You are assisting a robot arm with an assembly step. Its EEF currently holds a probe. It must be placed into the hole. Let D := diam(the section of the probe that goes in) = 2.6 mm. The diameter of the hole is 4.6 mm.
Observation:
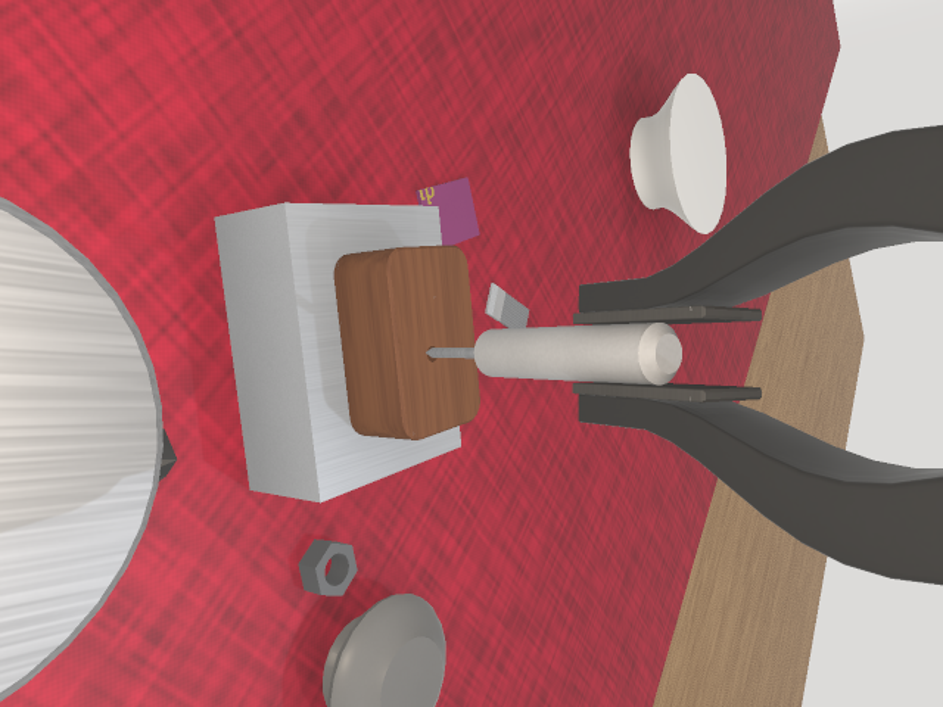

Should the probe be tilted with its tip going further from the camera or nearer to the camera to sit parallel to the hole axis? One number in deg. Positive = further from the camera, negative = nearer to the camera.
-18

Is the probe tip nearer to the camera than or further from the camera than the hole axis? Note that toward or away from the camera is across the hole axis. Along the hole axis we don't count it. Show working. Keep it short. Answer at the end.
Tip at (426, 352), hole at (432, 353)
Gap along the axis ≈ 5.9 mm
Pushed straight in, it lands at (409, 352)
Its miss has a component of 22.9 px nearer to the camera
Scale that way ≈ 2.42 px/mm
Offset = 22.9 / 2.42 = 9.5 mm
Final answer: Nearer
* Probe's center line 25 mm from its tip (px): (480, 352)
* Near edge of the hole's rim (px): (427, 353)
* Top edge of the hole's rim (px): (432, 345)
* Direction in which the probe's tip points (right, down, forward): [-0.57, 0.00, 0.82]
